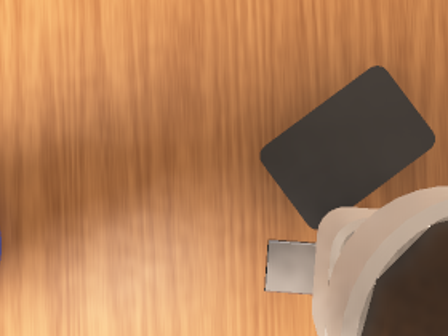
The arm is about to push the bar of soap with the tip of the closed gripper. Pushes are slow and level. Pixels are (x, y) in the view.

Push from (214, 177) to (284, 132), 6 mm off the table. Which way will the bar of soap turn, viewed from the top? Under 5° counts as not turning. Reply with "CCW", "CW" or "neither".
CW

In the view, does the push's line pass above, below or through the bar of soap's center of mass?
Above it

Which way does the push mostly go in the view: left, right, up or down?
right
